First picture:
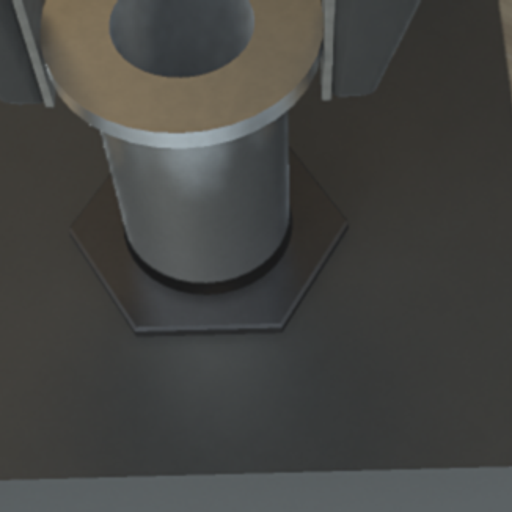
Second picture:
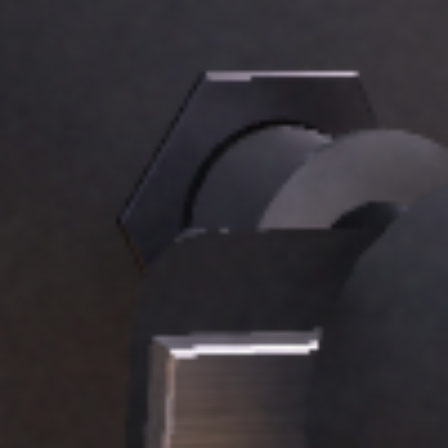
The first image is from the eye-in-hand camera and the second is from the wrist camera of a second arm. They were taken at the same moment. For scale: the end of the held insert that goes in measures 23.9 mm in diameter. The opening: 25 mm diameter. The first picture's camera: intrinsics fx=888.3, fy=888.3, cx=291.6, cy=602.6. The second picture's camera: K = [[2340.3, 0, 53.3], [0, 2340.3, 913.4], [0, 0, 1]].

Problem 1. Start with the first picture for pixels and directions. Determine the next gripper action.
It's lined up and straight, so slide it straight in.
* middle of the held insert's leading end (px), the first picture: [206, 213]
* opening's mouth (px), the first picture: [208, 223]
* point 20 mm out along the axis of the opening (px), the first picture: [193, 109]
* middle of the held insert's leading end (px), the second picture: [277, 222]
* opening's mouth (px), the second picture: [271, 219]
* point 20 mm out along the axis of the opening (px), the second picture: [332, 251]
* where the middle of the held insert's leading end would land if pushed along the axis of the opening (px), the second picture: [271, 219]
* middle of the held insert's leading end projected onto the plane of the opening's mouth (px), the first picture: [208, 223]
